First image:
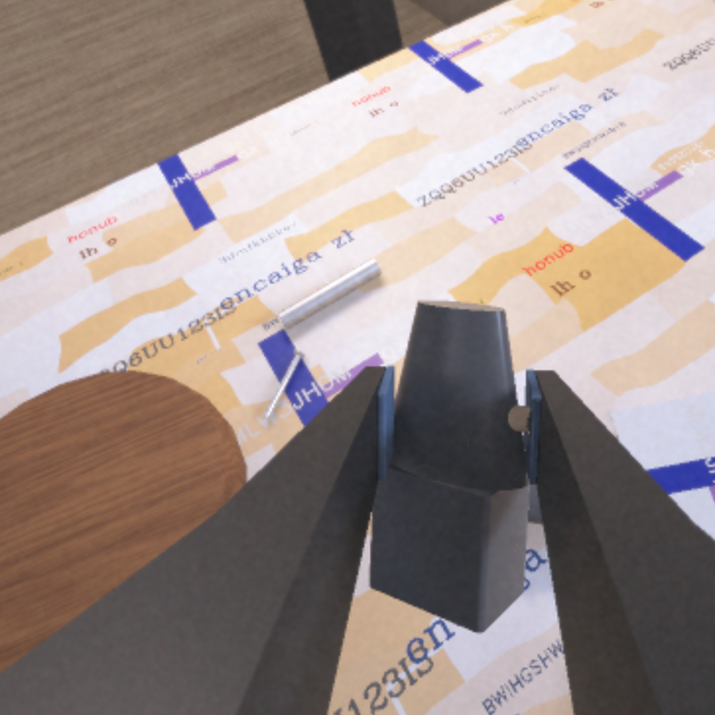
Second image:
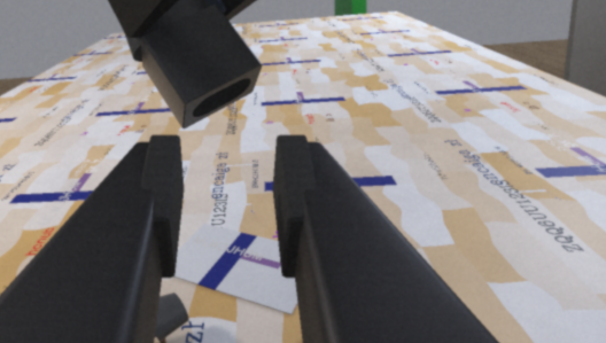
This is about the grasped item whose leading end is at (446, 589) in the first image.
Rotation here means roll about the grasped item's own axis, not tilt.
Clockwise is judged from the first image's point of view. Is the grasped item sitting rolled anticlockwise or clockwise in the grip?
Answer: Clockwise
